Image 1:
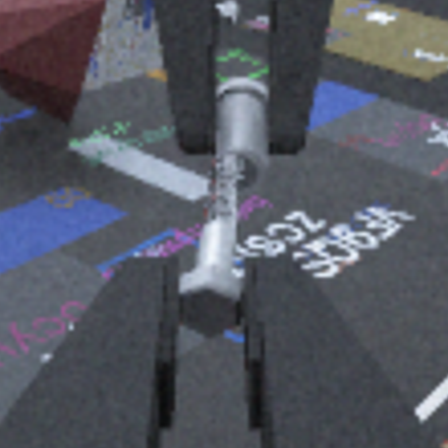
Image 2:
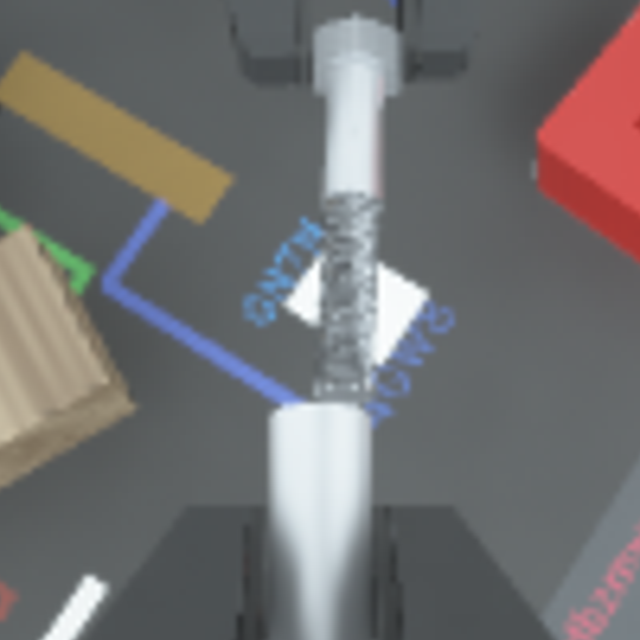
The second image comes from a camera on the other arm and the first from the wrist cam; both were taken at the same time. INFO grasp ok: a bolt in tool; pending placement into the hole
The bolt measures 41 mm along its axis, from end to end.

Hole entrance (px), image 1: [240, 172]
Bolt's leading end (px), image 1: [227, 167]
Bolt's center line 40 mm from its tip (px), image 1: [209, 306]
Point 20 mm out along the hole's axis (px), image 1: [238, 226]
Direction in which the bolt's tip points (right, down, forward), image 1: [0.07, -0.45, 0.89]
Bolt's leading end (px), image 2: [343, 397]
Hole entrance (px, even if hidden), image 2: [320, 417]
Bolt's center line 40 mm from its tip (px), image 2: [357, 50]
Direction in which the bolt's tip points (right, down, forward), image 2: [-0.04, 0.90, -0.43]
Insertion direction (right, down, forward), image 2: [0.00, 0.94, -0.35]
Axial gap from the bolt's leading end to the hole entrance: 1.5 mm
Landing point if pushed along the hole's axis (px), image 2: [343, 412]
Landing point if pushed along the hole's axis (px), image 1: [227, 164]

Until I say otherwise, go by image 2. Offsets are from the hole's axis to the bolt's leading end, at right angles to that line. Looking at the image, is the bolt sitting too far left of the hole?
No

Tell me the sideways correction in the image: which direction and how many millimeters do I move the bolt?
Left, 2.3 mm

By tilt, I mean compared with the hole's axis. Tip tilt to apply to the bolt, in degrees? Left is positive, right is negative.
-2.3°

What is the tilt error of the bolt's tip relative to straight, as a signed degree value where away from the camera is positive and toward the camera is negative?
-5.2°

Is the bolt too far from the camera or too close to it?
Too close to the camera, by 1.8 mm.

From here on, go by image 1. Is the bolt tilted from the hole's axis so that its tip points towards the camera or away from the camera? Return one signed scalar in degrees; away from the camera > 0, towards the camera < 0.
-5.2

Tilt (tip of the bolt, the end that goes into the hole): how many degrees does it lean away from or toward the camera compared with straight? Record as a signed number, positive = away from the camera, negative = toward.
-5.2°

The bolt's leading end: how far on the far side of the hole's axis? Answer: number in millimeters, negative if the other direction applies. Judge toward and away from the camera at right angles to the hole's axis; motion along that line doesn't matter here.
-1.7

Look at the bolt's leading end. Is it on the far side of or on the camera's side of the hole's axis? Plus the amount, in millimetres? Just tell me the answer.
Camera's side, 1.7 mm
